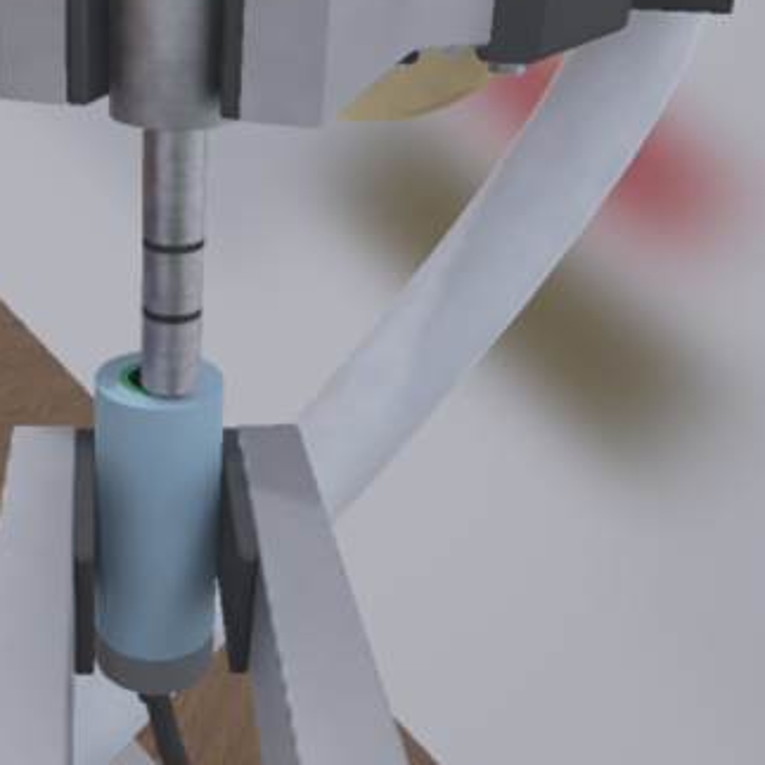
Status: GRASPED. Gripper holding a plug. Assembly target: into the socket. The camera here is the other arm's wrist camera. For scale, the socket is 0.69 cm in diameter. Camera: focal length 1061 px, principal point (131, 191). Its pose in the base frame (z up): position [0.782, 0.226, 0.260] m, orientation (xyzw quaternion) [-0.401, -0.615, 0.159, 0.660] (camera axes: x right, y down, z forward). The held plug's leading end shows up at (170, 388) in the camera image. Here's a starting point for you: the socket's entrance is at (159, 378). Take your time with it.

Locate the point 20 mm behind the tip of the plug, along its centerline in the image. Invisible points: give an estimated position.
(173, 210)
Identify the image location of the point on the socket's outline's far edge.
(159, 364)
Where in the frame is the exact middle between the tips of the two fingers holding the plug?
(151, 19)
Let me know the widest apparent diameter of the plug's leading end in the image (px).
42
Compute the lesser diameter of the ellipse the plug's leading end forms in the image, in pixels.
20
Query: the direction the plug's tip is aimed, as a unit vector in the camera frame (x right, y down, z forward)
[0.00, 0.95, 0.31]
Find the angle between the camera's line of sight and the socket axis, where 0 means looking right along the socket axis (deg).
63
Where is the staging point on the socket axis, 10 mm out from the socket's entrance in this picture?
(160, 292)
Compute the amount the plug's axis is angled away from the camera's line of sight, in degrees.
61
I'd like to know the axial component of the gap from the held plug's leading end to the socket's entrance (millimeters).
0.2
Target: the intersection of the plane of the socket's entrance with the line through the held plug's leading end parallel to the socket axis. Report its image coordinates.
(170, 390)
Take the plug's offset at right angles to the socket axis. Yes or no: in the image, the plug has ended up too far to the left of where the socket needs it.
No
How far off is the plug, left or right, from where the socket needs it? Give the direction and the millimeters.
1.2 mm right
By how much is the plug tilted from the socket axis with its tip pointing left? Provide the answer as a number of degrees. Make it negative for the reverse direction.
0
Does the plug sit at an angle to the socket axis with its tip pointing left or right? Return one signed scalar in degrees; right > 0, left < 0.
0
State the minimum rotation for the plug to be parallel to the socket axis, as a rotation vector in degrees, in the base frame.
[-1, -1, -1]
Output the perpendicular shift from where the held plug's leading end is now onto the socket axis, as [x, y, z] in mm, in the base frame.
[-3.0, -0.4, -0.4]
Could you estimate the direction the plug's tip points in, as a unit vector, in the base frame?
[-0.02, 0.70, -0.72]
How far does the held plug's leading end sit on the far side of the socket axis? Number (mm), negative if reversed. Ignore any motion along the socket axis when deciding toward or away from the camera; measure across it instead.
-2.8
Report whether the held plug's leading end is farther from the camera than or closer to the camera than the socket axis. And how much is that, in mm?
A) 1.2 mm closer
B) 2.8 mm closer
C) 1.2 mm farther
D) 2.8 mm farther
B
